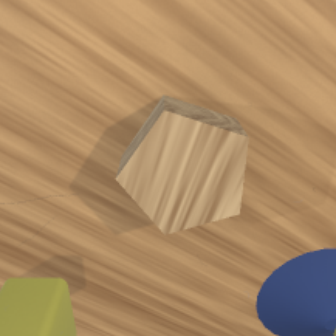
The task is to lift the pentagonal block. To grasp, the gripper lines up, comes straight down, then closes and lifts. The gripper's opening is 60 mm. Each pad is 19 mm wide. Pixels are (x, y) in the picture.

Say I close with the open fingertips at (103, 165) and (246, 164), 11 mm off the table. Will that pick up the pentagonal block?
Yes.
